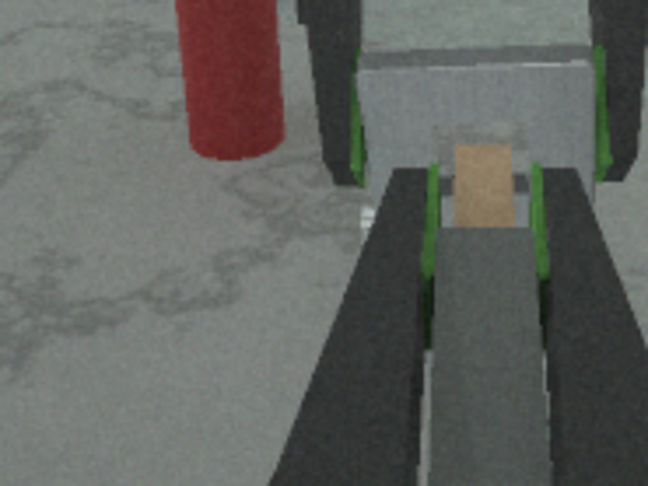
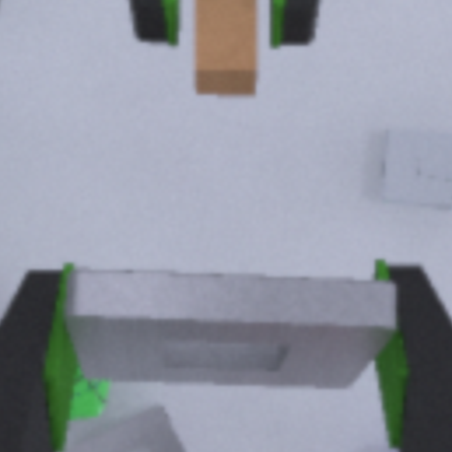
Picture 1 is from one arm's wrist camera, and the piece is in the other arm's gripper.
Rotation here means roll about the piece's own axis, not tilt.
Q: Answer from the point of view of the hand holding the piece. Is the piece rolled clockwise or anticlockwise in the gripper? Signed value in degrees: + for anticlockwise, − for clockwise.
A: -3.0
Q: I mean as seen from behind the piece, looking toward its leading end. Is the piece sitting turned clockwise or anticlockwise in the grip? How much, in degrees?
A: clockwise, 3.0°
